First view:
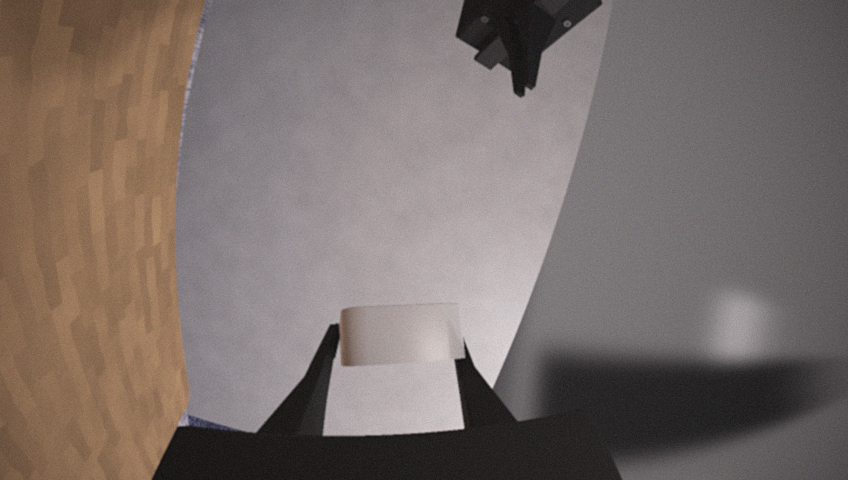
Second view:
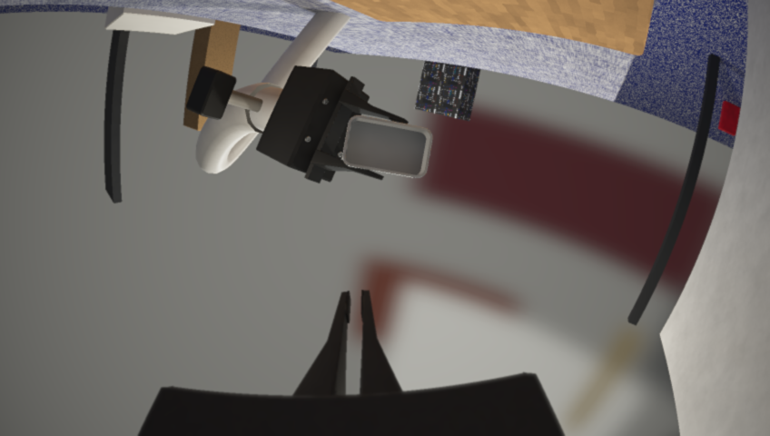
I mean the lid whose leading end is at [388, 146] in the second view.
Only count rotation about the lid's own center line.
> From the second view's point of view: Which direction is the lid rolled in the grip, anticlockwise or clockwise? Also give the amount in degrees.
anticlockwise, 14 degrees
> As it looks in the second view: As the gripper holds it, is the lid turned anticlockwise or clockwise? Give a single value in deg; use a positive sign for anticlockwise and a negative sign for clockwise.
14
